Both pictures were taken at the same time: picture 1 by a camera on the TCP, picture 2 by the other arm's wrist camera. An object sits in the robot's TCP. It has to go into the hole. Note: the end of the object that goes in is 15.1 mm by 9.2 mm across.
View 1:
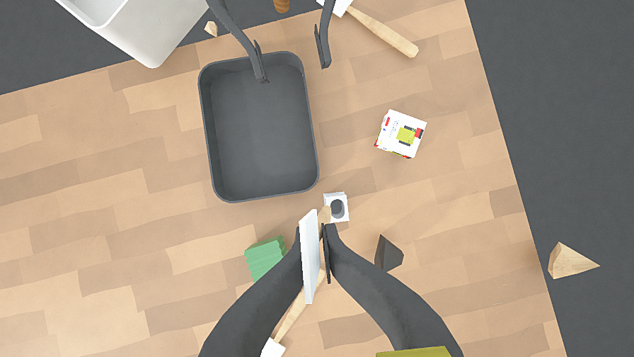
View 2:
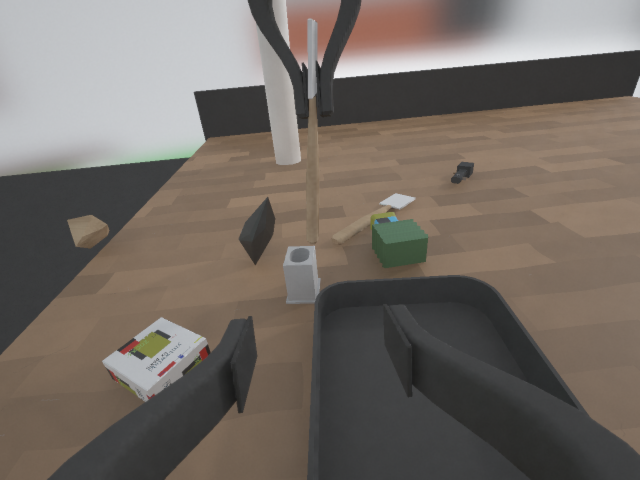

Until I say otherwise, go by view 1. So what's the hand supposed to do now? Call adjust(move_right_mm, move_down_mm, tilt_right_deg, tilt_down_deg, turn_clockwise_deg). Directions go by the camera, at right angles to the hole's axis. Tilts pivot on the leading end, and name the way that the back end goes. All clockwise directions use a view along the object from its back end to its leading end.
adjust(12.0, -1.6, 5, 1, -2)
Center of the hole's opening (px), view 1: (337, 209)
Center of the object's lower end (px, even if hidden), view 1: (327, 211)
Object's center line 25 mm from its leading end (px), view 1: (325, 215)
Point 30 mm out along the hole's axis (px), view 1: (340, 212)
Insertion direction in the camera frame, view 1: [0.01, 0.02, 1.00]
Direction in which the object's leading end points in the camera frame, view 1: [0.10, 0.03, 0.99]
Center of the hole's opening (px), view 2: (299, 255)
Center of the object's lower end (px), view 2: (312, 241)
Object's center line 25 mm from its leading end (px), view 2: (312, 213)
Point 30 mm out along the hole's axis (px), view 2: (295, 222)
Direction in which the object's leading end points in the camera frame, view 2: [-0.01, 0.86, 0.51]
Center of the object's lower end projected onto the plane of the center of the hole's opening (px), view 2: (314, 254)
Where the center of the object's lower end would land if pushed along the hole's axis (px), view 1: (326, 210)
